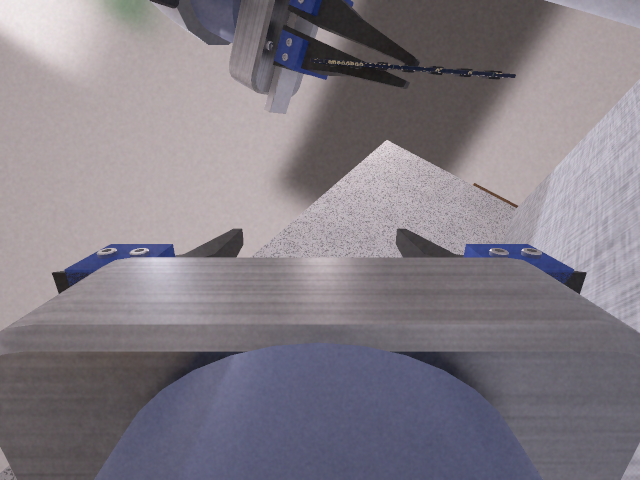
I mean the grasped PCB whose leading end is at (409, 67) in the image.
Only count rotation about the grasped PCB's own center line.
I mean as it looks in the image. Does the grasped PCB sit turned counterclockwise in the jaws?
Yes
